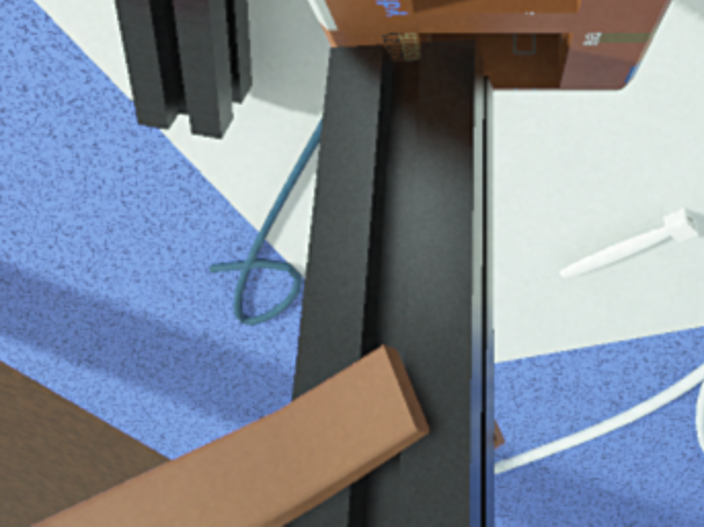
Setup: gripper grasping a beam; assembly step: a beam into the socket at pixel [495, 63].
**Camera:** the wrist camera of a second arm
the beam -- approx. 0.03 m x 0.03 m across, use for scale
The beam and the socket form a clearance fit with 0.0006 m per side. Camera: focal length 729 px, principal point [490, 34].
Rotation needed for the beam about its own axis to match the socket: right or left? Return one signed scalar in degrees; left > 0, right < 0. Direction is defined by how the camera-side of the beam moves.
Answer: -7

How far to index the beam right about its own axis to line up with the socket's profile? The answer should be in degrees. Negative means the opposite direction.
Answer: 7

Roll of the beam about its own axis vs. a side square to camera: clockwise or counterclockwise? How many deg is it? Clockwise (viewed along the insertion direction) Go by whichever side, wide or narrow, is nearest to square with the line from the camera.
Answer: 13° counterclockwise

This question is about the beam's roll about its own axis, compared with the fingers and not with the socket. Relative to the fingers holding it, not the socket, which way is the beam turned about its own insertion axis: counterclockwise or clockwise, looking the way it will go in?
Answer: Clockwise

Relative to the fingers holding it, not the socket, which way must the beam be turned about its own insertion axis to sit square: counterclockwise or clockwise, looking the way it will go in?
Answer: Counterclockwise

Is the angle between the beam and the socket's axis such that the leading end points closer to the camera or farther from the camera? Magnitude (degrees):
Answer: 1° farther

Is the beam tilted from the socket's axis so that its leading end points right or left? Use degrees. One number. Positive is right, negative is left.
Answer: 0

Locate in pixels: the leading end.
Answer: [417, 72]

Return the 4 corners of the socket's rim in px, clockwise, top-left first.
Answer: [418, 33], [573, 33], [559, 88], [429, 88]

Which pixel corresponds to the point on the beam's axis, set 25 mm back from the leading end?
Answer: [412, 184]

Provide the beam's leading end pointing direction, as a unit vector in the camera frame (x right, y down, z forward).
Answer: [0.00, -0.90, 0.44]

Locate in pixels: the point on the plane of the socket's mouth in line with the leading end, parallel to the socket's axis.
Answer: [418, 63]
